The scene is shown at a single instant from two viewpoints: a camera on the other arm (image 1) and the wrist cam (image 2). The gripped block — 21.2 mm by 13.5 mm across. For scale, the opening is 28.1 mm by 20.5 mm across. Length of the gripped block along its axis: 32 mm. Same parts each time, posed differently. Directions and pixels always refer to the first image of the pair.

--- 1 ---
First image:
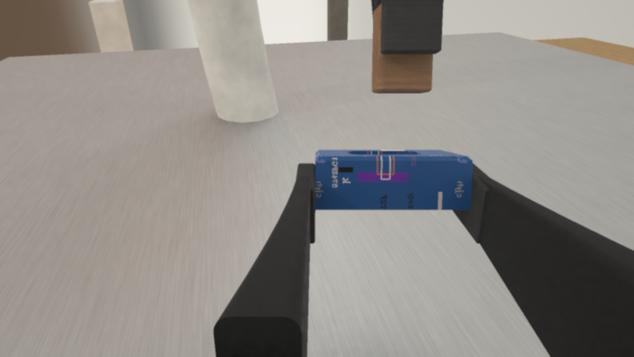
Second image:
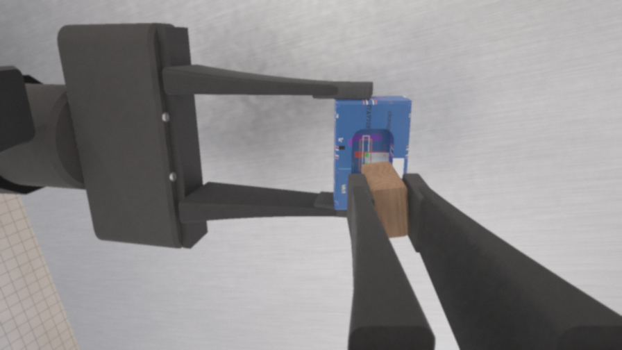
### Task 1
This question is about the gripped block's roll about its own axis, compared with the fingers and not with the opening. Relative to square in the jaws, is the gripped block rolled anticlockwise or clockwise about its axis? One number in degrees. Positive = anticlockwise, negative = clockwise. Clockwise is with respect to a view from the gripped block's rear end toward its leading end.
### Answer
7
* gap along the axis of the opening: 23.6 mm

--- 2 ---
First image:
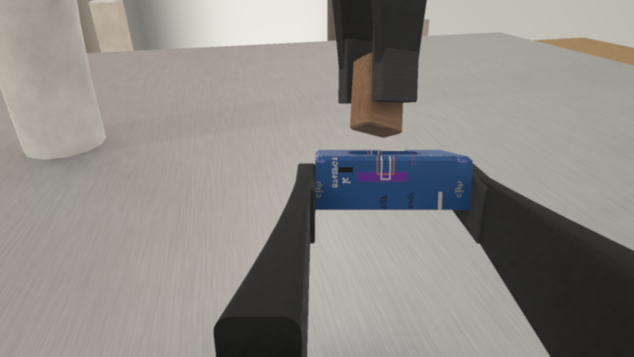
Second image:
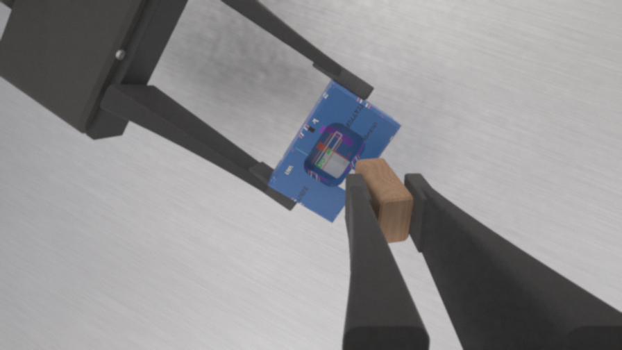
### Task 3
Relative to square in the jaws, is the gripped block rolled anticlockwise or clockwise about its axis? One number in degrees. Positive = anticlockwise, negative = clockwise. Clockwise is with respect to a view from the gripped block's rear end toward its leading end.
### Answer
-1
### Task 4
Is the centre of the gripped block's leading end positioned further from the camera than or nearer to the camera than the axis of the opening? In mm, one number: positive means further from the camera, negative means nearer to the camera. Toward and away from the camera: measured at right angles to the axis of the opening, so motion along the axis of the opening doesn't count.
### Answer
16.5
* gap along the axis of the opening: 8.1 mm

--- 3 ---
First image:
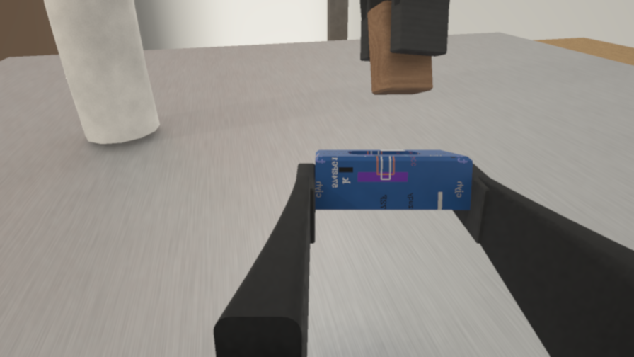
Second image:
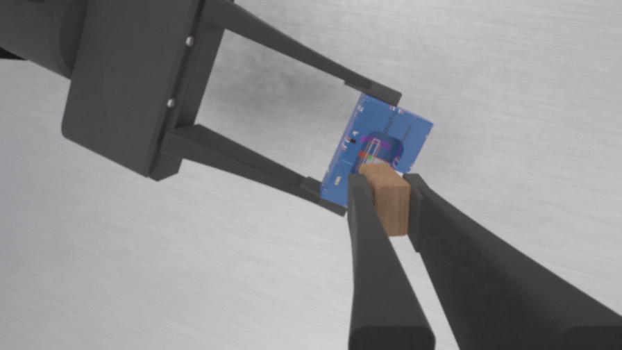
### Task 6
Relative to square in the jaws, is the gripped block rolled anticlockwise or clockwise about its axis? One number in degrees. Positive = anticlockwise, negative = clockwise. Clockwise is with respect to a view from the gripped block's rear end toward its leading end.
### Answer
0
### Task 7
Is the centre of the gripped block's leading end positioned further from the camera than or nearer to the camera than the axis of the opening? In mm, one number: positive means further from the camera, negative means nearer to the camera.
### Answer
-1.6
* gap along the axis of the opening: 23.5 mm

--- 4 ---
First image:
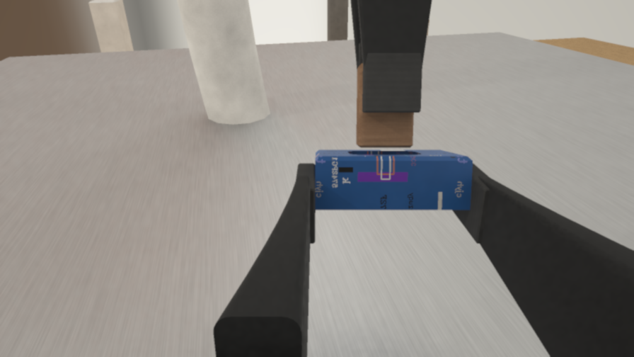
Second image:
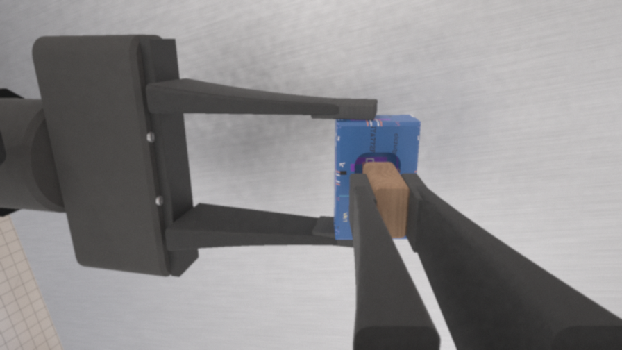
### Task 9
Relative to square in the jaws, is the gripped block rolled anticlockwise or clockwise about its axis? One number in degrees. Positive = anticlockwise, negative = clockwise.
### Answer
0
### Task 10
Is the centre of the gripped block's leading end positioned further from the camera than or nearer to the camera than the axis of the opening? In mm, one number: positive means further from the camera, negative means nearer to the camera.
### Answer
0.0
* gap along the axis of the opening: 2.4 mm

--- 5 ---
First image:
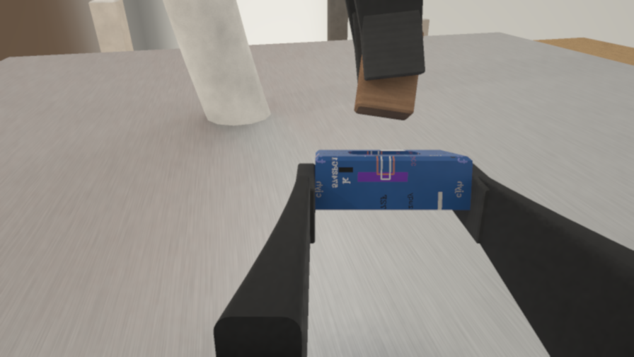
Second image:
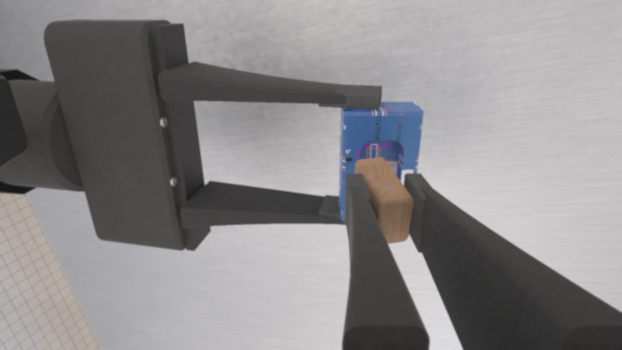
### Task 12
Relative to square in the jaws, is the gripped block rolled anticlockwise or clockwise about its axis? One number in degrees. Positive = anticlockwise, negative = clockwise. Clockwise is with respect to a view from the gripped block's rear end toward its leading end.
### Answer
-1
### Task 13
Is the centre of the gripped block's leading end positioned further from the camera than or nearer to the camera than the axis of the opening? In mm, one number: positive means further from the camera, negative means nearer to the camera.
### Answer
-8.1
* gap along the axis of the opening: 15.3 mm
